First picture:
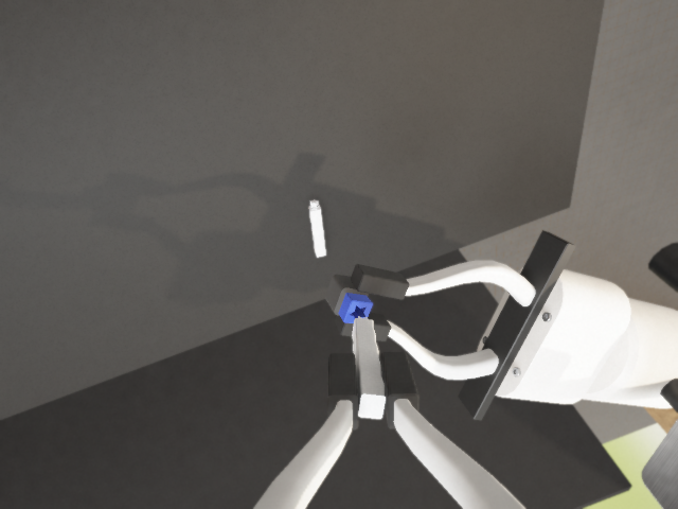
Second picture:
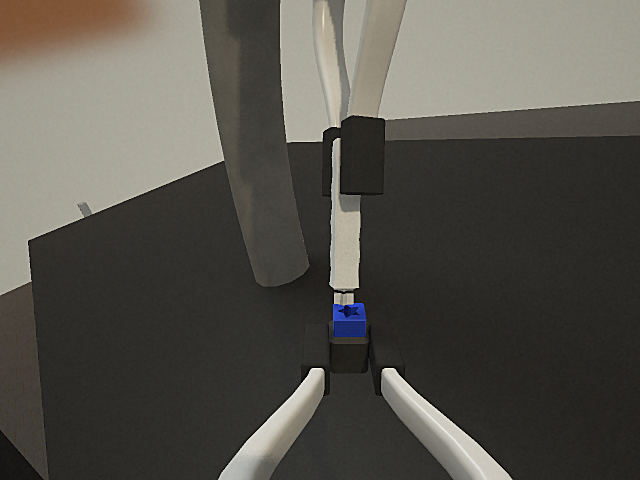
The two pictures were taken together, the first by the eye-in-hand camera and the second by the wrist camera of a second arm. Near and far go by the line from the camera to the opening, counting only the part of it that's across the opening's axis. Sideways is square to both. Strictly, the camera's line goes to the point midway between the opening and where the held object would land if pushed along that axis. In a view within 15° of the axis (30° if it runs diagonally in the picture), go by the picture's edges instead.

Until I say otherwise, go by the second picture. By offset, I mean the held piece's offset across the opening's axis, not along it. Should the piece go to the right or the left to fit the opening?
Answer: It should go to the right.
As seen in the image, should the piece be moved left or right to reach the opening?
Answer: Right
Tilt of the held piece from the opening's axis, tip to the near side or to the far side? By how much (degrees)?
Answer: near side, 21°
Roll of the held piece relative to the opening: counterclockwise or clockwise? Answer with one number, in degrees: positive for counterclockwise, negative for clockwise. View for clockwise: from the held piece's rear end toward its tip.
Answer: 11
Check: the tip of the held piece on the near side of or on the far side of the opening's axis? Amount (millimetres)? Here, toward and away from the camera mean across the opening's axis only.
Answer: near side, 0.9 mm
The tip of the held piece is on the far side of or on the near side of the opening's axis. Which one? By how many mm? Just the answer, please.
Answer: near side, 0.9 mm
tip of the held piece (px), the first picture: (361, 321)
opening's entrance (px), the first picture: (358, 313)
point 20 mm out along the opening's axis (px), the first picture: (377, 339)
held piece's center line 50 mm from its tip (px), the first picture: (370, 393)
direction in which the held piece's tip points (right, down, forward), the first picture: [0.00, -0.31, 0.95]
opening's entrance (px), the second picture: (349, 311)
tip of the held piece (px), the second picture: (343, 303)
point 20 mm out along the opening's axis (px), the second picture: (350, 261)
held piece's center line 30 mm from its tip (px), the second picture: (345, 217)
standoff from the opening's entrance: 3.7 mm
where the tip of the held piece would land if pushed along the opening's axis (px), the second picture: (343, 312)
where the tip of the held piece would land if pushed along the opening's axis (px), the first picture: (358, 317)
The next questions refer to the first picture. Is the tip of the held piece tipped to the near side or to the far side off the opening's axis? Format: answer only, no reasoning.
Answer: far side
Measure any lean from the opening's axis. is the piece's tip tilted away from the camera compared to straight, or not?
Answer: yes
